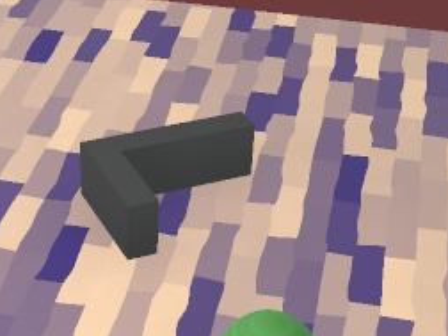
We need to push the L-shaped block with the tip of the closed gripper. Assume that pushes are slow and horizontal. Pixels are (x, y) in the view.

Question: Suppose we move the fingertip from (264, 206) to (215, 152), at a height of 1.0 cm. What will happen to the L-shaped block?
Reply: It slides, and turns counterclockwise by about 20° (seen from above).
